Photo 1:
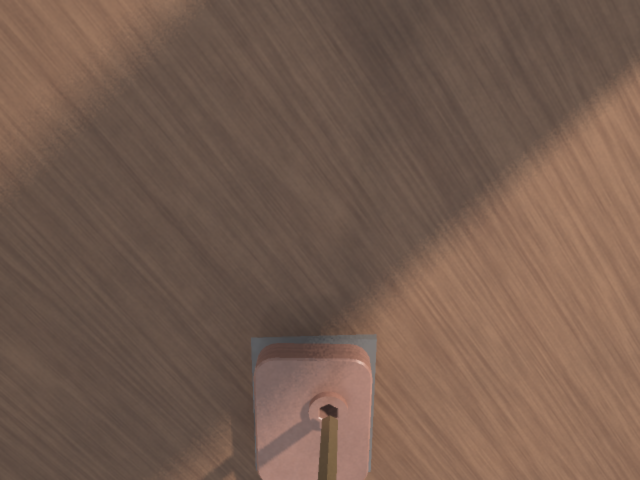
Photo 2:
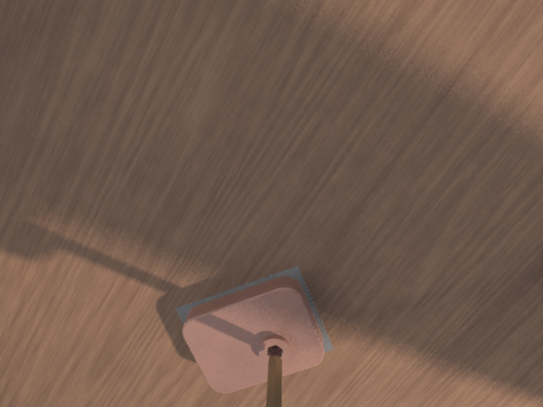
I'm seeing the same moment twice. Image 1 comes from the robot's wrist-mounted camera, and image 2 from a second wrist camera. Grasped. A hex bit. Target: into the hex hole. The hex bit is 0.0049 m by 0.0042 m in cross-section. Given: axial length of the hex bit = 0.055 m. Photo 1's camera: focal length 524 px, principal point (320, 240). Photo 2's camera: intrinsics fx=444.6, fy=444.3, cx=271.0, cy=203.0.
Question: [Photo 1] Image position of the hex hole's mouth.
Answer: (328, 413)
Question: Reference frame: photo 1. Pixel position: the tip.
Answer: (329, 422)
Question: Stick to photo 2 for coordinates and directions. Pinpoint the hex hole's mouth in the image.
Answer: (274, 352)
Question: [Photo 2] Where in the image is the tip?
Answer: (275, 361)
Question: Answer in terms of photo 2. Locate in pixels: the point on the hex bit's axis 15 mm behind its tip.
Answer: (273, 392)
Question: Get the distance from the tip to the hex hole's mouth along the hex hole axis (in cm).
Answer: 0.39 cm
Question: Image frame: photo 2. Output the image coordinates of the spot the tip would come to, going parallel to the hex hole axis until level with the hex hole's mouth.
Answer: (275, 353)
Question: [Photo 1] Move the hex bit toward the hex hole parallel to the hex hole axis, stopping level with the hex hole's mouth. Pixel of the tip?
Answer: (329, 413)
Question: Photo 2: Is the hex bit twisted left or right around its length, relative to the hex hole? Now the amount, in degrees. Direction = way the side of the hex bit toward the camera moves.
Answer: 0 deg
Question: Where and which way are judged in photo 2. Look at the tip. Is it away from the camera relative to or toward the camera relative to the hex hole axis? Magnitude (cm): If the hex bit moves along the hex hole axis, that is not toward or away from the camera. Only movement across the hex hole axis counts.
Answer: Away, 0.03 cm
